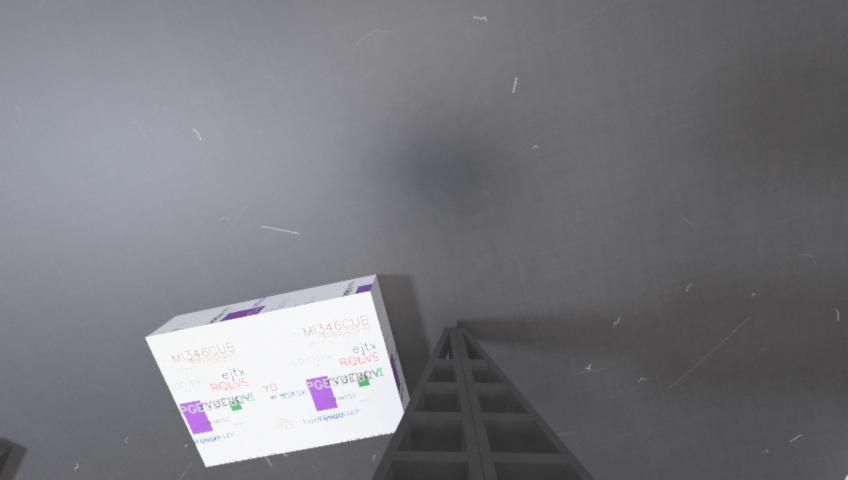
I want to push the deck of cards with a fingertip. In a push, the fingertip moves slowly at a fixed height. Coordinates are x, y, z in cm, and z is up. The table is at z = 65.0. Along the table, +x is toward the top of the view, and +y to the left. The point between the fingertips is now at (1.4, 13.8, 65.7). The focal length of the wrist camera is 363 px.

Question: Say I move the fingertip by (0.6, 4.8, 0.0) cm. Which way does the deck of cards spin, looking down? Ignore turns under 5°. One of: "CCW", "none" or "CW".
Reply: CCW
